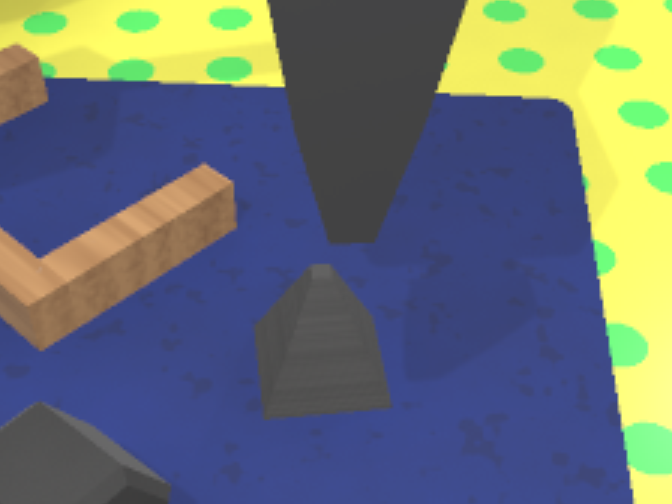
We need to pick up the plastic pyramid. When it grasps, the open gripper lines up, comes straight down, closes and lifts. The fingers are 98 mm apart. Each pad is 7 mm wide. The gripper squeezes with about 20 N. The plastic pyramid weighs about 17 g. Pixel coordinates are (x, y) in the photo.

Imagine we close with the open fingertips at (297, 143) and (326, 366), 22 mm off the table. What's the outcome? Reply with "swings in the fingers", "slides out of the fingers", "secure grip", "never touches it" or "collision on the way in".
secure grip
